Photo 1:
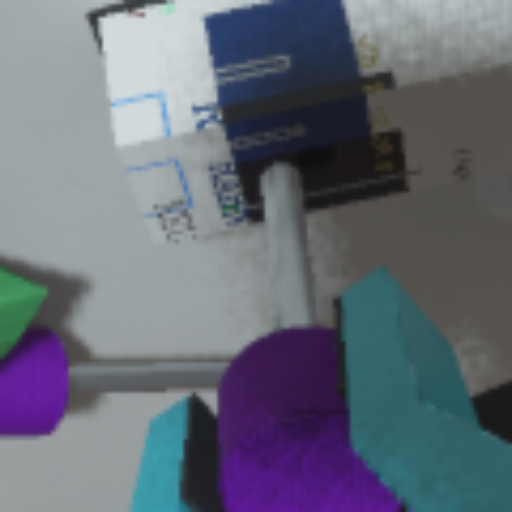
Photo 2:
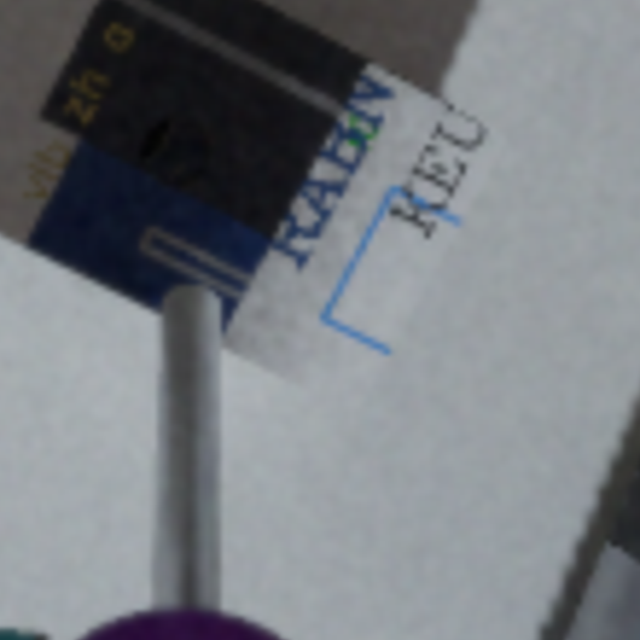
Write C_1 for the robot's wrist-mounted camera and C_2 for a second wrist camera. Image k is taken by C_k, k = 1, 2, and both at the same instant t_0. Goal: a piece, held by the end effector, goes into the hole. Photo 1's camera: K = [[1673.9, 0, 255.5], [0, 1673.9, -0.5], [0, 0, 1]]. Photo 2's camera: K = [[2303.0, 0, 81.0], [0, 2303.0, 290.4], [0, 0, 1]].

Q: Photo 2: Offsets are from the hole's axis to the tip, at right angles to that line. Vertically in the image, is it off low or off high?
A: Low

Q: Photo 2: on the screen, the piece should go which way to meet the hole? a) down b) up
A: b

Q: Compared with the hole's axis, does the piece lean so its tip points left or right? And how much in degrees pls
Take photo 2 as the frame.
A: Right, 11°

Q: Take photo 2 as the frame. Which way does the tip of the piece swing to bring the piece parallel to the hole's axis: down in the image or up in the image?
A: Down

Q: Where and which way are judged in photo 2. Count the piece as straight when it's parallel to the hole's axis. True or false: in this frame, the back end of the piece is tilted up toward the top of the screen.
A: False
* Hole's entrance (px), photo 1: (316, 157)
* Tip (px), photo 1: (281, 179)
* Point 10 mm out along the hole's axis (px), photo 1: (333, 233)
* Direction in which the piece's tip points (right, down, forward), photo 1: [-0.04, -0.42, 0.91]
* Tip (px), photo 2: (191, 308)
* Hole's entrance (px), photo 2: (177, 153)
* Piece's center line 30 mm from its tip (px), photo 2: (184, 620)
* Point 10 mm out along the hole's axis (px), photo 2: (206, 171)
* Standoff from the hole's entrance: 7.2 mm
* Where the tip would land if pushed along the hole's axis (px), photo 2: (170, 289)
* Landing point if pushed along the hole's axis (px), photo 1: (270, 124)

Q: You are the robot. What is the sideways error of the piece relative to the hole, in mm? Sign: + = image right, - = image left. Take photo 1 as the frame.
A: -4.3 mm

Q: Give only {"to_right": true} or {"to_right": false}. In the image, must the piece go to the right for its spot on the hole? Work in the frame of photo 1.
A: {"to_right": true}

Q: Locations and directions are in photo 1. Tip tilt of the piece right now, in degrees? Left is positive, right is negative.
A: -2°

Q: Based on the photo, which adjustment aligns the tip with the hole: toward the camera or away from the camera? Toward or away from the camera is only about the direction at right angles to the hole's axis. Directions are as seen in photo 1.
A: Away
